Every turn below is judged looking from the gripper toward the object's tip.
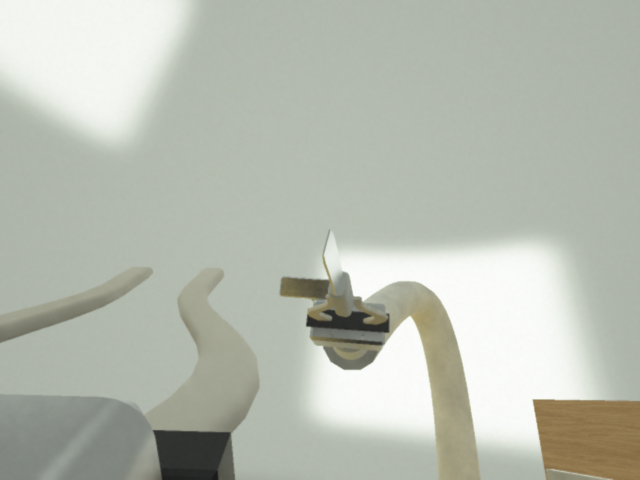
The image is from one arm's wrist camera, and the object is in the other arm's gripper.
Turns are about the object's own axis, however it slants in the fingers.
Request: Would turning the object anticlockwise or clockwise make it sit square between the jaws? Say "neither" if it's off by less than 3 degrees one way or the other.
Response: clockwise
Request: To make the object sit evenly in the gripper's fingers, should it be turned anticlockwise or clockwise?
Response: clockwise
